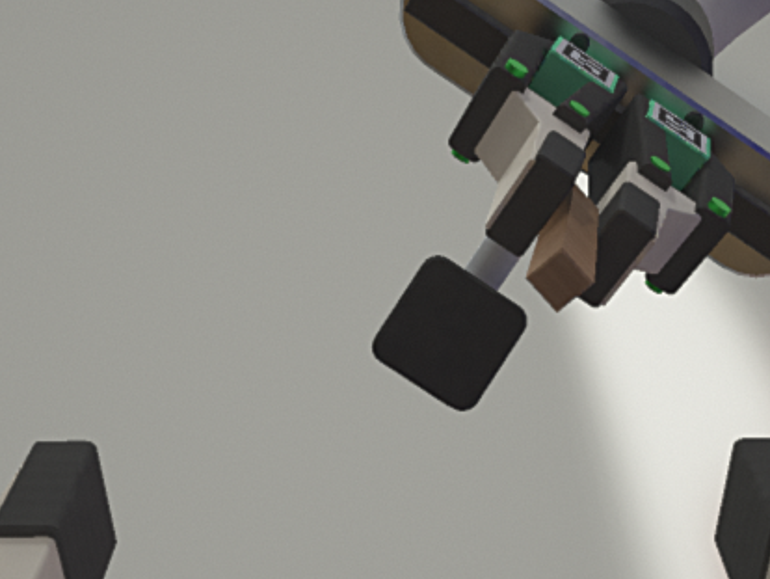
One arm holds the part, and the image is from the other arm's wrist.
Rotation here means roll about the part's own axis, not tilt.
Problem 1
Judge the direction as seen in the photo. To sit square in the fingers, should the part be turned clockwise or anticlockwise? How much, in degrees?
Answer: 14 degrees anticlockwise
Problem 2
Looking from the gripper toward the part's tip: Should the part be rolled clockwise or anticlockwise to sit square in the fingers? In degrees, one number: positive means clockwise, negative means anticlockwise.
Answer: 14
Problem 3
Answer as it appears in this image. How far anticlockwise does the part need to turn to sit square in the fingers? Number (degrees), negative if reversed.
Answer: 14
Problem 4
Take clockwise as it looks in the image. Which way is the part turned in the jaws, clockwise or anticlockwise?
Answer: Clockwise
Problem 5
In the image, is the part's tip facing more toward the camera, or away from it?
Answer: Toward
